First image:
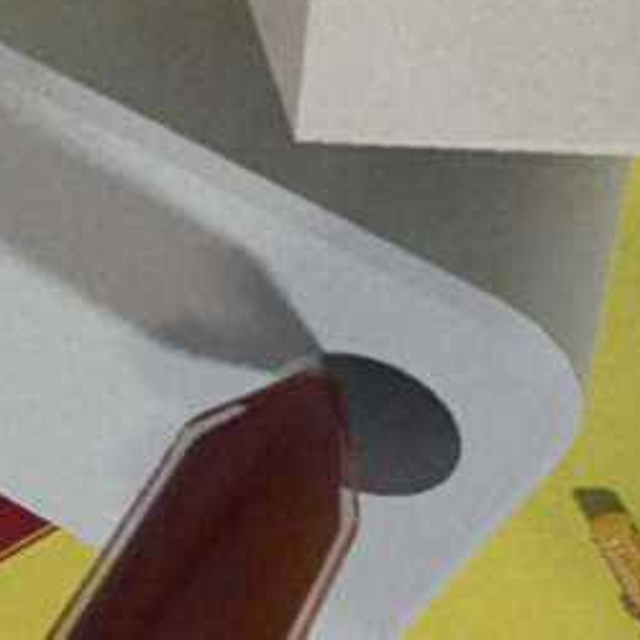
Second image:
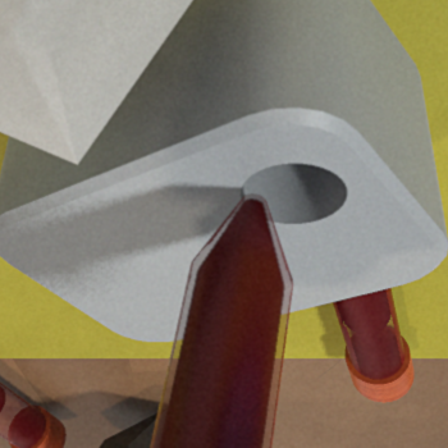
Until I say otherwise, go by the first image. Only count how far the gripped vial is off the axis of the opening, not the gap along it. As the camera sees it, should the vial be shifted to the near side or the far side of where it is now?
the far side
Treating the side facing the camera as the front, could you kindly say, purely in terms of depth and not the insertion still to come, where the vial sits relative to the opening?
In front of it
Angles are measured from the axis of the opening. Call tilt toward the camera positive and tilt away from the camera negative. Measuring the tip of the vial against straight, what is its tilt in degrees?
-6°
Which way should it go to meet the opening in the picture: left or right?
Right
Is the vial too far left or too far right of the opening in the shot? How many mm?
Left, 4.3 mm
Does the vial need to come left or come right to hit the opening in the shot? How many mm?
Right, 4.3 mm
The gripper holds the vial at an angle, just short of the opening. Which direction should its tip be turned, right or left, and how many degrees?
Left, 6 degrees
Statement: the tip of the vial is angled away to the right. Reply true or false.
true
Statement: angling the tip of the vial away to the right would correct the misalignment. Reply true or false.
false
